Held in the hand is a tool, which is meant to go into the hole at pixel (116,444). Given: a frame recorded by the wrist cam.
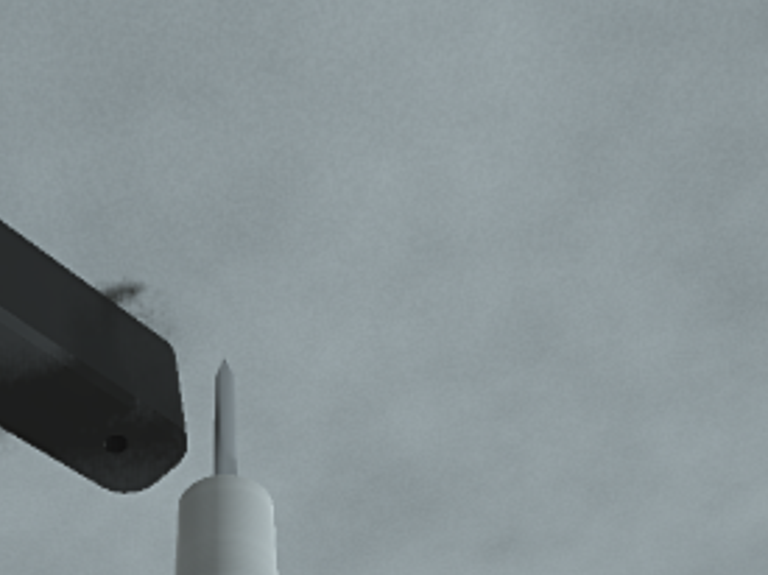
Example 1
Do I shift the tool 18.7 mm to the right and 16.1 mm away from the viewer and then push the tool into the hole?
No. That move goes the wrong way. Tilt the tool's tail end 7.1° to the right, pivoting on its tip. Shift the tool 18.7 mm to the left and 16.1 mm away from the viewer. Then slide it straight in.
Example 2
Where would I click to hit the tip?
(225, 360)
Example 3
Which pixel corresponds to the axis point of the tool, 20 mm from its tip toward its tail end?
(225, 448)
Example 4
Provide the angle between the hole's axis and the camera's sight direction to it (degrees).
41.3°
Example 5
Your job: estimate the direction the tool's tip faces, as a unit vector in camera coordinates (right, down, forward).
[0.02, -0.61, 0.80]
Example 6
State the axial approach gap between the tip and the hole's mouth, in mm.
2.1 mm
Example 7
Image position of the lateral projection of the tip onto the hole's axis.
(116, 452)
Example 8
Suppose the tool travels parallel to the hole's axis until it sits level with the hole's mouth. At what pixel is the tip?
(223, 352)
